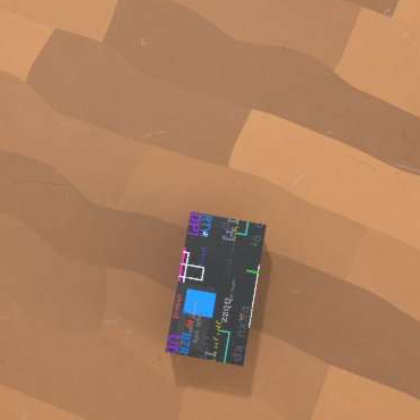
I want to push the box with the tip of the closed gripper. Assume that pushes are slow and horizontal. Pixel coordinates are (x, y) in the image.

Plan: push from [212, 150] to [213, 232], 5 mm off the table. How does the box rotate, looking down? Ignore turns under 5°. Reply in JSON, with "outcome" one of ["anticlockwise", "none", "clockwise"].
{"outcome": "none"}
